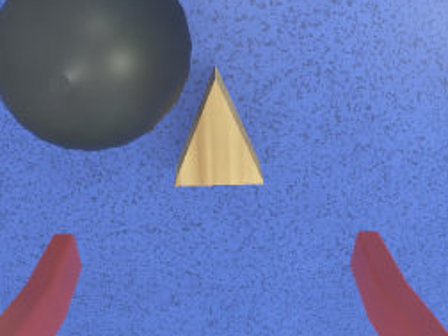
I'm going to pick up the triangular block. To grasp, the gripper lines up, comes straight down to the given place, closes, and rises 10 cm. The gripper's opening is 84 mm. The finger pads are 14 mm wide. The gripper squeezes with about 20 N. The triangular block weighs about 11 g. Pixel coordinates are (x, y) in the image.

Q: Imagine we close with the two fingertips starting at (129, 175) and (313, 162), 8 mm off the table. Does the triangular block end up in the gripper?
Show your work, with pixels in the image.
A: Way in: clear.
The fingers overlap it by 11 mm from their tips.
Width at the pads: 38 mm
Once gripped, the pads press on it head-on.
Weight: about 11 g
Center of mass: (217, 141), 14 mm horizontally from the middle of where it's gripped
The pads can hold that.
Answer: Yes.
